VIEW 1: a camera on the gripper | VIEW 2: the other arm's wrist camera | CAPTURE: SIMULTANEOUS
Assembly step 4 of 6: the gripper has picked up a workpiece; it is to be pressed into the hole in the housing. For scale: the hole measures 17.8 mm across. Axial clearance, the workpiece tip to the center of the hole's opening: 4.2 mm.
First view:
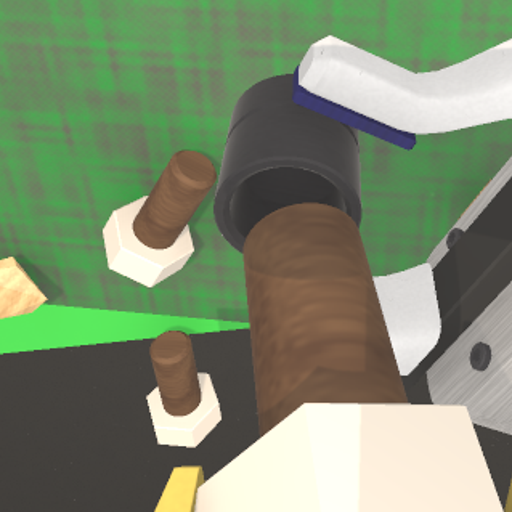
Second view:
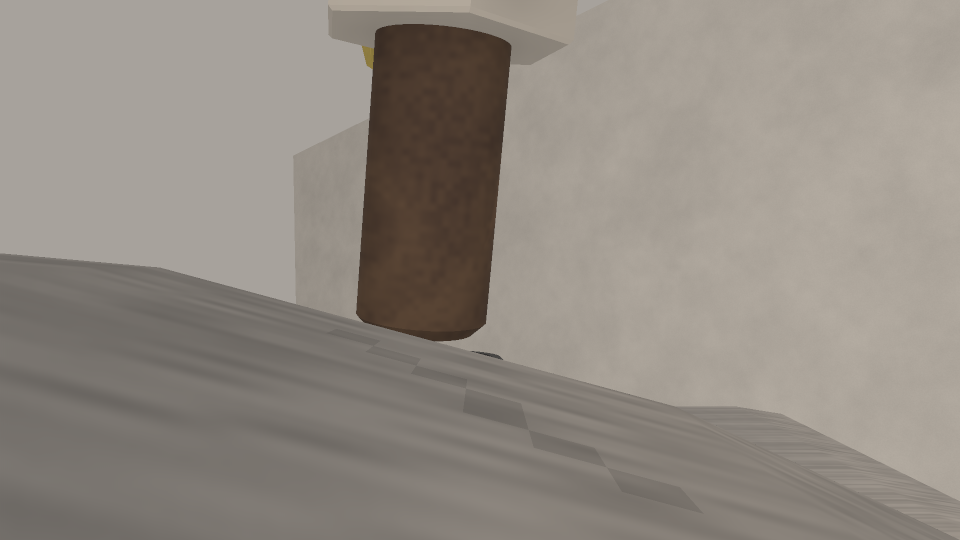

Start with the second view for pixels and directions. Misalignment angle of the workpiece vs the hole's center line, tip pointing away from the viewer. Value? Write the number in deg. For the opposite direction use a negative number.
+9
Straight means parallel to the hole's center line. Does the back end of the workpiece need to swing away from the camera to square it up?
Yes
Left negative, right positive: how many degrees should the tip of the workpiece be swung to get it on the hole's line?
5°
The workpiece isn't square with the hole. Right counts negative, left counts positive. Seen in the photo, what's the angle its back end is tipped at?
-5°
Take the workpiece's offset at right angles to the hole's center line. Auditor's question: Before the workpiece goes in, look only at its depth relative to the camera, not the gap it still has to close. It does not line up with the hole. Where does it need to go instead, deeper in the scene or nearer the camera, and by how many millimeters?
Deeper in the scene, 2 mm
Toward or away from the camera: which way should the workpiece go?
Away from the camera
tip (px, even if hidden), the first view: (301, 240)
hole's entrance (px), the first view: (287, 216)
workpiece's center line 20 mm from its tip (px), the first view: (321, 351)
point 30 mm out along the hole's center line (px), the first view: (273, 390)
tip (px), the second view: (420, 328)
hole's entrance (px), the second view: (421, 357)
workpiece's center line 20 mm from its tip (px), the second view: (432, 180)
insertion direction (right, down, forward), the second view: [0.00, 1.00, -0.02]
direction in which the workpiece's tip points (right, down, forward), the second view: [-0.09, 0.99, 0.12]
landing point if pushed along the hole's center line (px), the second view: (420, 359)
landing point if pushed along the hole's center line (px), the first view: (302, 221)
